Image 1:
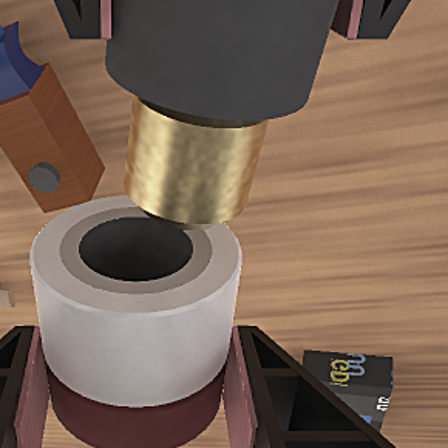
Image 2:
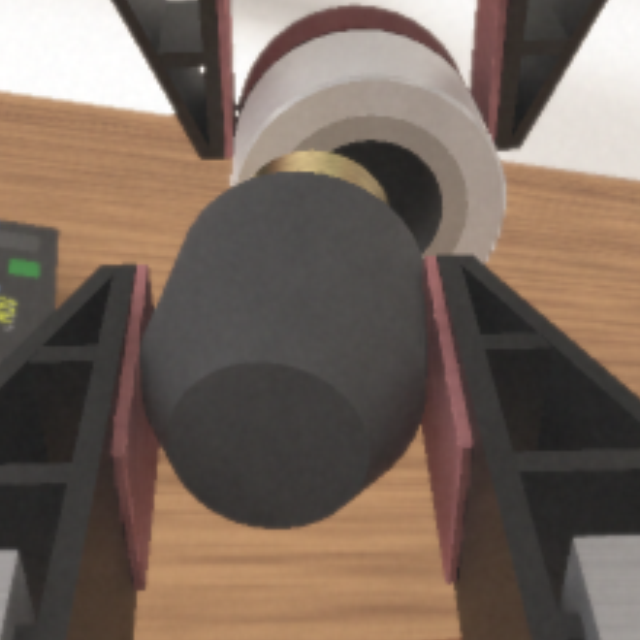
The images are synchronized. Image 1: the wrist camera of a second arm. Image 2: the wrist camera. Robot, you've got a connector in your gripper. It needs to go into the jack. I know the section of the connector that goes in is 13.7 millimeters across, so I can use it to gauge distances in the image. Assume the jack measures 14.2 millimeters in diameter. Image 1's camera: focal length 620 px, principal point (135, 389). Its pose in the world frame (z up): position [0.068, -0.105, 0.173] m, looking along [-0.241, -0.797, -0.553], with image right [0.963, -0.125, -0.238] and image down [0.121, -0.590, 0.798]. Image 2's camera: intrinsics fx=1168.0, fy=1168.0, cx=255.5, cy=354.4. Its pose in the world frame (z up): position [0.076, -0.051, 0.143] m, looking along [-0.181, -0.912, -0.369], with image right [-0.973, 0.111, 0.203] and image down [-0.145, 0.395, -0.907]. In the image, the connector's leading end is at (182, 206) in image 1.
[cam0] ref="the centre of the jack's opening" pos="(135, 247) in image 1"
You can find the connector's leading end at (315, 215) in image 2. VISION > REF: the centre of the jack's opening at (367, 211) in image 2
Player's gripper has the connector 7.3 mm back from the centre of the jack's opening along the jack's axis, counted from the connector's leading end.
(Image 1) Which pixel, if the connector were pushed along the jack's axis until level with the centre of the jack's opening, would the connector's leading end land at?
(179, 261)
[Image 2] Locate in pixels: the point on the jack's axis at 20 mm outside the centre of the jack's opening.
(386, 311)
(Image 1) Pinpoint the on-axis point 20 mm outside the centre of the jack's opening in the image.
(135, 77)
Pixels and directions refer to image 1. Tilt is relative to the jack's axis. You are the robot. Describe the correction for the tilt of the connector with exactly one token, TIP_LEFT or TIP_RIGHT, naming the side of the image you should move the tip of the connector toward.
TIP_RIGHT
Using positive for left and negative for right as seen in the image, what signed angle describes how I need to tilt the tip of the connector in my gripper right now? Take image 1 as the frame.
-6.8°
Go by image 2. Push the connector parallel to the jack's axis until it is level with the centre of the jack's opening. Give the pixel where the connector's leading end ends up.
(312, 183)
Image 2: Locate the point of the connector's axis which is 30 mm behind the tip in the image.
(277, 401)
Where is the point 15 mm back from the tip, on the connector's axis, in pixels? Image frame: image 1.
(209, 64)
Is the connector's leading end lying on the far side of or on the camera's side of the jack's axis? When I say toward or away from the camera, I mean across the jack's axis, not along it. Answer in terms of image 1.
Camera's side
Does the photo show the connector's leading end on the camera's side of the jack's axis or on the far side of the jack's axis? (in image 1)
Camera's side
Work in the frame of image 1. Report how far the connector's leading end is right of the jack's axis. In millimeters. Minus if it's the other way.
5.3
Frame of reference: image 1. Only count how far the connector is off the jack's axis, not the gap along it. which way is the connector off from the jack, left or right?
right
